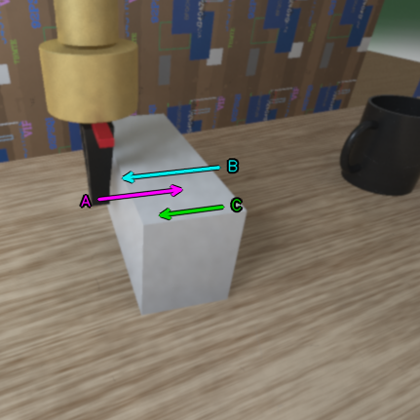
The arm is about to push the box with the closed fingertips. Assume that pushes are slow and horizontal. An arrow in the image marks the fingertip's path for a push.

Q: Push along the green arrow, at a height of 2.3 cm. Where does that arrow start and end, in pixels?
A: From (222, 207) to (161, 215)

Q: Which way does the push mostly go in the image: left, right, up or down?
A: left

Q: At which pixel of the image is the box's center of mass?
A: (154, 197)

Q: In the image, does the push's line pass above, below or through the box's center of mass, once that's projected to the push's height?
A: Through it

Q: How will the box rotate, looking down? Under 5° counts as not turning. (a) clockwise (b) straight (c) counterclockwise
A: b
